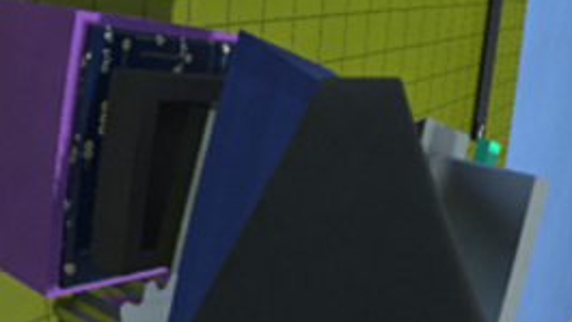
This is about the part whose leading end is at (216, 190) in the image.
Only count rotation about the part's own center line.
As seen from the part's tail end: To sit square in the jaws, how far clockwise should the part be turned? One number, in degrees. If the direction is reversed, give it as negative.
-32
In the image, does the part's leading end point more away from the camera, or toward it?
away
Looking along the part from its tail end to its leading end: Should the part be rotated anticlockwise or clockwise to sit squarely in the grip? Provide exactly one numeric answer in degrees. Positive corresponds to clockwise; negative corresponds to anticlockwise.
-32
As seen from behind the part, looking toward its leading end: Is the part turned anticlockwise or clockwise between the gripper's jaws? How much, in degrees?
clockwise, 32°
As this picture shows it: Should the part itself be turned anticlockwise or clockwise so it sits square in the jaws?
anticlockwise
